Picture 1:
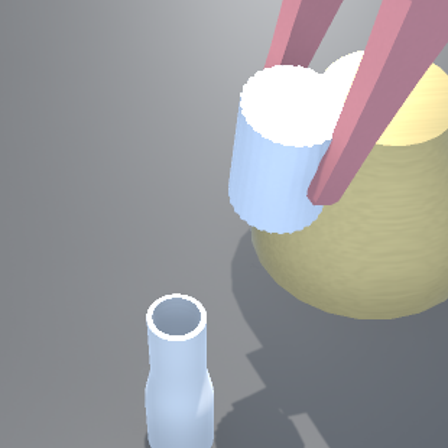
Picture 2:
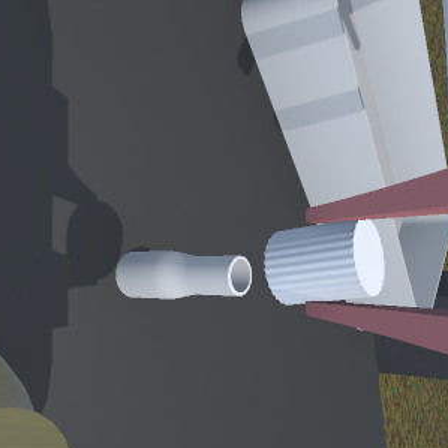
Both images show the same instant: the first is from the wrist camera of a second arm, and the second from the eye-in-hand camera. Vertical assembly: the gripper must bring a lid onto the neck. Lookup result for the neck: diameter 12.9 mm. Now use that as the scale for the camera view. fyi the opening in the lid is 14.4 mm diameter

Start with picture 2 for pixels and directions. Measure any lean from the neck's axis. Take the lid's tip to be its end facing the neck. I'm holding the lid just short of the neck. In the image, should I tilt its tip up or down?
Up
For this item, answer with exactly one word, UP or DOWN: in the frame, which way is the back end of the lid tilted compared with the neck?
UP
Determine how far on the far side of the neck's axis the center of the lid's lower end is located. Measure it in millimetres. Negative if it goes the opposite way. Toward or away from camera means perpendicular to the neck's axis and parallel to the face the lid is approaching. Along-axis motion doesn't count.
-21.0
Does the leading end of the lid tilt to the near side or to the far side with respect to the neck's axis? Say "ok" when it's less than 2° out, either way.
ok
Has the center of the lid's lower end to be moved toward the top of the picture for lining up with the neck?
no
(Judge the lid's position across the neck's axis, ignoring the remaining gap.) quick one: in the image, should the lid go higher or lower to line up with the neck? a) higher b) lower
b
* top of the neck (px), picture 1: (176, 316)
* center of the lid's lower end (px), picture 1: (276, 194)
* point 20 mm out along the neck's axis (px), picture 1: (174, 250)
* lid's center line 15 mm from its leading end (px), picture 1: (287, 139)
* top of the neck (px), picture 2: (240, 275)
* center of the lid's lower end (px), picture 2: (285, 267)
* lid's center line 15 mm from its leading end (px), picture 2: (338, 260)
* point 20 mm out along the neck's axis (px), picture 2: (295, 276)
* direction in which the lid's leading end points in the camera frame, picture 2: [-0.88, 0.12, 0.46]
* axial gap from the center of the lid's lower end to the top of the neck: 28.6 mm
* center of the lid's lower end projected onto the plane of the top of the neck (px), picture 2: (197, 267)
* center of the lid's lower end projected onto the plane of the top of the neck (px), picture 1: (268, 292)
